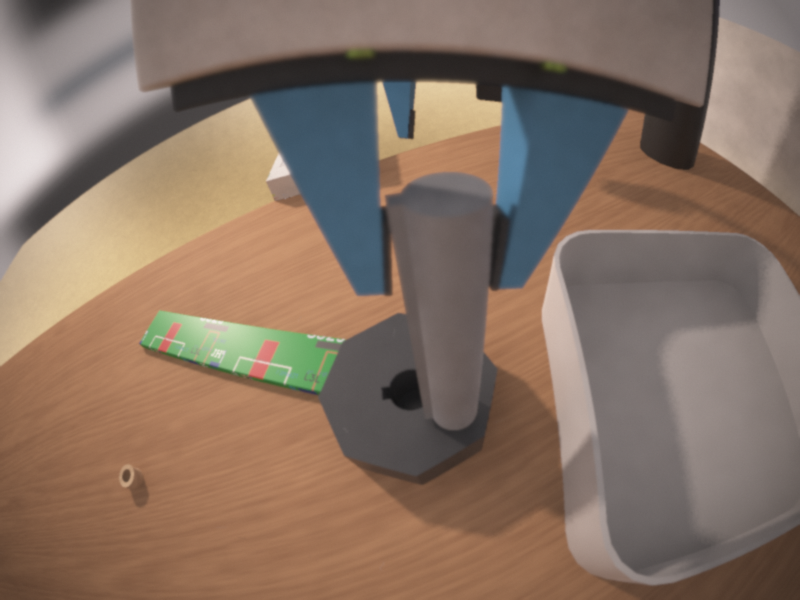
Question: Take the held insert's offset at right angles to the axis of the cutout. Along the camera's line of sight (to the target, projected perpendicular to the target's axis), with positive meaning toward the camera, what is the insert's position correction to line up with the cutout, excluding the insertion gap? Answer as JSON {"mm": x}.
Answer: {"mm": -15.1}
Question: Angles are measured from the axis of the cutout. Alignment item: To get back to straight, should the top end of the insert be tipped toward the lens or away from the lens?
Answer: The top end should be tipped 3° toward the lens.
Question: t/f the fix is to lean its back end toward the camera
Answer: true
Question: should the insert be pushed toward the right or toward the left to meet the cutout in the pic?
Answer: toward the left
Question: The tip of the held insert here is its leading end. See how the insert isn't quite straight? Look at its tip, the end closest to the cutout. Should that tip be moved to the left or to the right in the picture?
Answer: Right
